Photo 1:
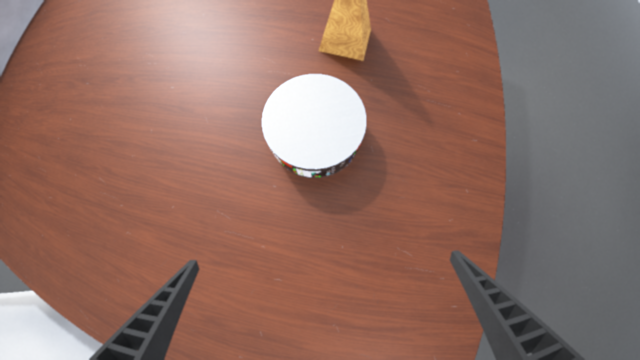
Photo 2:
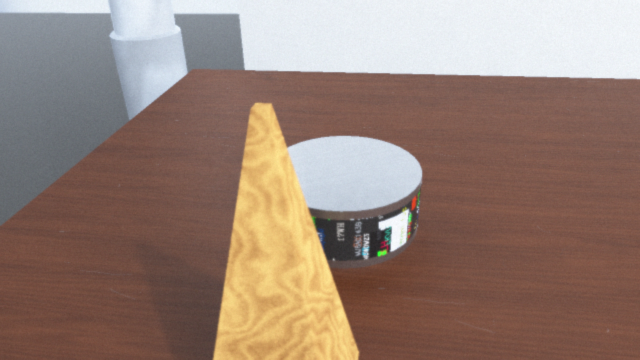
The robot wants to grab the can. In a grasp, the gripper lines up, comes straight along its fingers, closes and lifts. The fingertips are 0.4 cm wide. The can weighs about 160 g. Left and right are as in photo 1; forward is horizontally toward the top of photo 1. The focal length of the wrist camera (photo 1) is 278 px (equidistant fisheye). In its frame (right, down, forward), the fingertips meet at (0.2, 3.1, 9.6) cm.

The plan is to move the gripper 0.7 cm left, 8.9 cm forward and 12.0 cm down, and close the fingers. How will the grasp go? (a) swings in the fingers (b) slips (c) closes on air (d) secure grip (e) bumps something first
d

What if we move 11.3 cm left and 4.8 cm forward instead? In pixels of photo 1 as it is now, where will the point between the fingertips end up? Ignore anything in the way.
(97, 148)

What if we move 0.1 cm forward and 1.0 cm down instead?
(324, 261)
